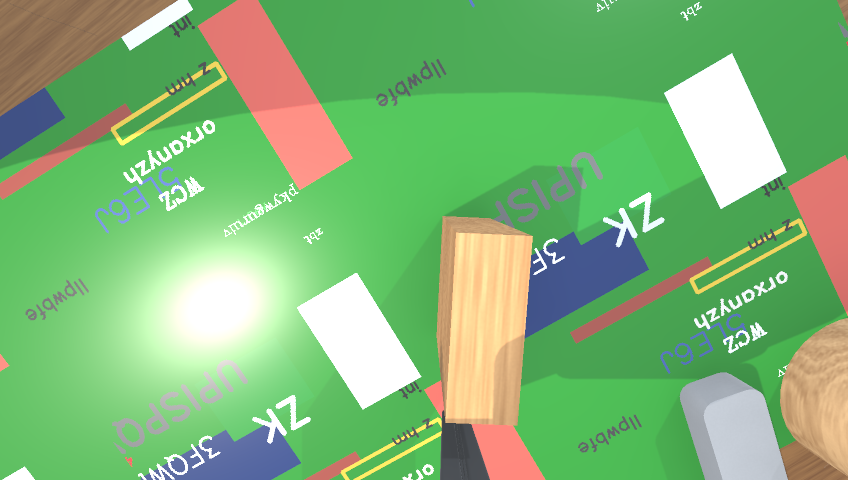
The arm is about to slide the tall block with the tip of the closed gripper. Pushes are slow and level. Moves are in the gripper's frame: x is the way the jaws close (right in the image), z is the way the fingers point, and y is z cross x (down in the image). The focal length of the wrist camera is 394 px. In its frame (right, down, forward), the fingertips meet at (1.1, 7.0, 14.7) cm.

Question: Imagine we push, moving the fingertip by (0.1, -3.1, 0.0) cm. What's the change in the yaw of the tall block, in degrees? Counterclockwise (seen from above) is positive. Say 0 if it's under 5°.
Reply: 0
